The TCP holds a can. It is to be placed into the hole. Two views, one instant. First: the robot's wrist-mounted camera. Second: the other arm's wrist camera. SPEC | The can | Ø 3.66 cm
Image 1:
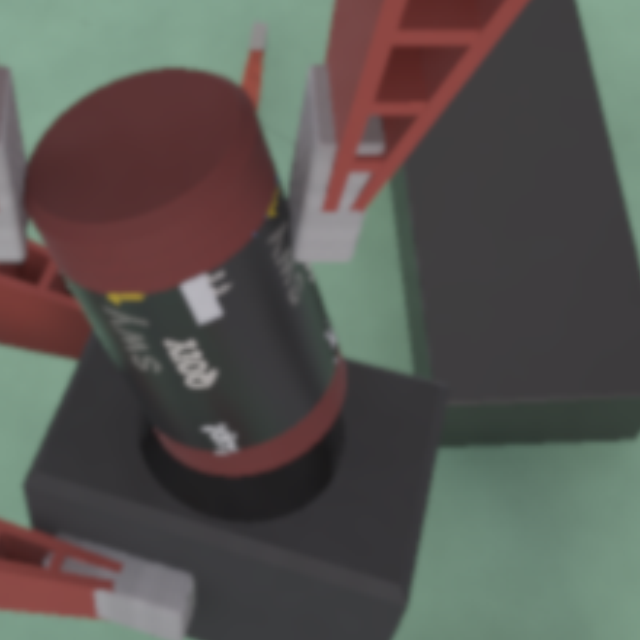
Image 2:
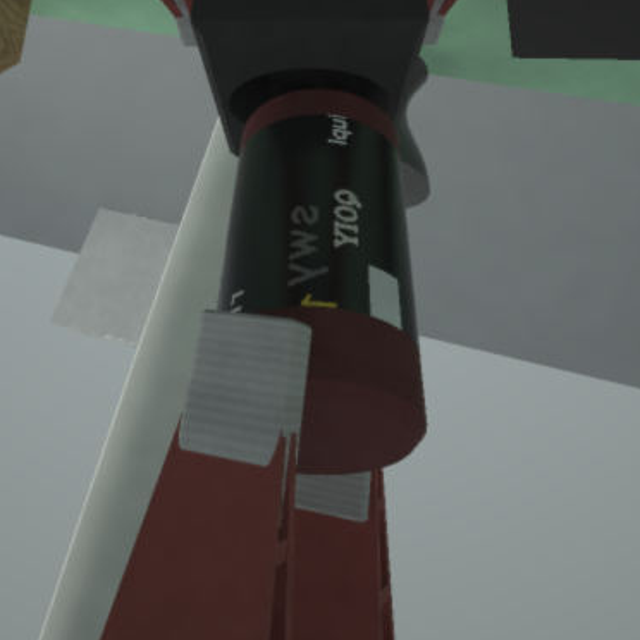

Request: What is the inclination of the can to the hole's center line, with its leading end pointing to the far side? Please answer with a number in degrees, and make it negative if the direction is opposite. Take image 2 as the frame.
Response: 19
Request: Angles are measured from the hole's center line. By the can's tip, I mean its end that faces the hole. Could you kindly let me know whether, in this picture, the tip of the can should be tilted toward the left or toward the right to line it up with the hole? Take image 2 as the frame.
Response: The tip should be tilted toward the left.
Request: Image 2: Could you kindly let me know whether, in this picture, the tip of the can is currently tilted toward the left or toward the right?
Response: The tip is tilted toward the right.
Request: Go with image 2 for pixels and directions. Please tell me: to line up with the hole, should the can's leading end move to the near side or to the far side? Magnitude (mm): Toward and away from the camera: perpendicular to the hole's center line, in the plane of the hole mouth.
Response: near side, 0.6 mm
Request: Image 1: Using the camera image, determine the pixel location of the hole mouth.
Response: (240, 427)
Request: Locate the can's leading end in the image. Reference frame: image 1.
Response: (249, 394)
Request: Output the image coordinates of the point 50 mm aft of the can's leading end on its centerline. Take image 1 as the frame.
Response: (161, 206)
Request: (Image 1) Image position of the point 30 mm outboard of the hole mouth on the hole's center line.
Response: (251, 334)
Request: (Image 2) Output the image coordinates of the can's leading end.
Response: (320, 138)
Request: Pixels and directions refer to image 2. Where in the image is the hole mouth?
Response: (309, 106)
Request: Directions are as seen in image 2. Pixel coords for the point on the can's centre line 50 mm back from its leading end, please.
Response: (314, 353)
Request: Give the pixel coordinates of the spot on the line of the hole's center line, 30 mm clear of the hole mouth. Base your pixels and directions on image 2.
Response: (310, 231)
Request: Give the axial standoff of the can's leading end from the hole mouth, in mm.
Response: 8.1 mm
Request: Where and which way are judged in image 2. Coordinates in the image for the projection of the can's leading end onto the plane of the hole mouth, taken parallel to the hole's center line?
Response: (319, 107)
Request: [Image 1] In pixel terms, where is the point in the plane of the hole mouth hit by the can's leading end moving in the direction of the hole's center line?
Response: (246, 417)
